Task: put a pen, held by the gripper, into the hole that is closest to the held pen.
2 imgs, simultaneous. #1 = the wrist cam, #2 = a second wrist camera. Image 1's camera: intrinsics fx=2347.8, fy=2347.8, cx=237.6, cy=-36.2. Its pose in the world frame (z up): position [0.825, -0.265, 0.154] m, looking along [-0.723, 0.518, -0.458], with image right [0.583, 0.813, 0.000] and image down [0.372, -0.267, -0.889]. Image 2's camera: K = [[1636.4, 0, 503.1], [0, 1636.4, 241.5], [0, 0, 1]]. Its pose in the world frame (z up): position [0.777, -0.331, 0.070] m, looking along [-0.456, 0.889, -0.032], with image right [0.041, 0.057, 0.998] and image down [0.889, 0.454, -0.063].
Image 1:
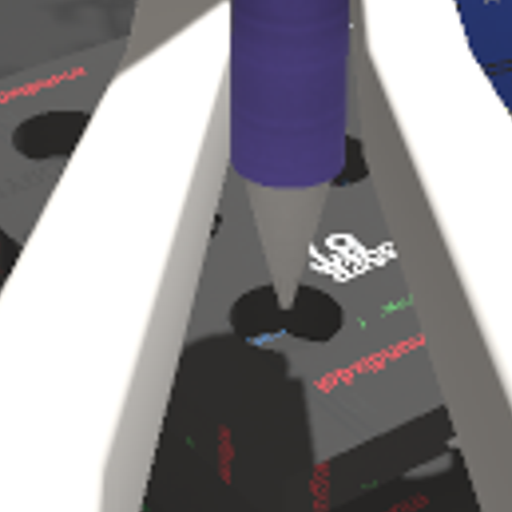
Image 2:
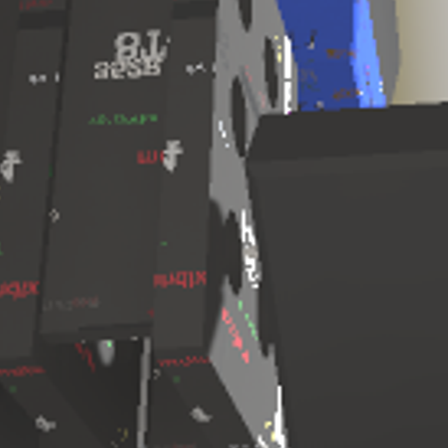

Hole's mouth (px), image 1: (286, 316)
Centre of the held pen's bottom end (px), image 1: (285, 305)
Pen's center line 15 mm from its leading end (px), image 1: (287, 158)
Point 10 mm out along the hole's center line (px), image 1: (287, 219)
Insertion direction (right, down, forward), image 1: [0.00, 0.89, 0.46]
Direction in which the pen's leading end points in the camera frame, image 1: [0.00, 0.89, 0.46]
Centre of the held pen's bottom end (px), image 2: (244, 252)
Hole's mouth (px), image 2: (234, 253)
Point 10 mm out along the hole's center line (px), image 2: (320, 247)
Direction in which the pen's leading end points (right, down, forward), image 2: [-1.00, 0.06, 0.03]
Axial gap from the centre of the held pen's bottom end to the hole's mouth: 1 mm
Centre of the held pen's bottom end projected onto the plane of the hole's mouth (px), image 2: (233, 253)
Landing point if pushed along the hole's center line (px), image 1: (285, 317)

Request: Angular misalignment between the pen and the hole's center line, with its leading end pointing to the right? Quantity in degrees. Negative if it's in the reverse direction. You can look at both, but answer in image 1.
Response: 0

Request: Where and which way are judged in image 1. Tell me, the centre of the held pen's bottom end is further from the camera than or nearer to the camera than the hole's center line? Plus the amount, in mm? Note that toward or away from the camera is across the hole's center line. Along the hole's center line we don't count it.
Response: 0 mm
